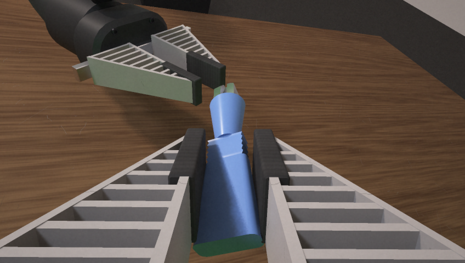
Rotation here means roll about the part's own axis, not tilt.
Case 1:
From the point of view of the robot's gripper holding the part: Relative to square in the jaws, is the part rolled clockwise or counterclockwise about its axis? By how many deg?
Counterclockwise, 21.1°
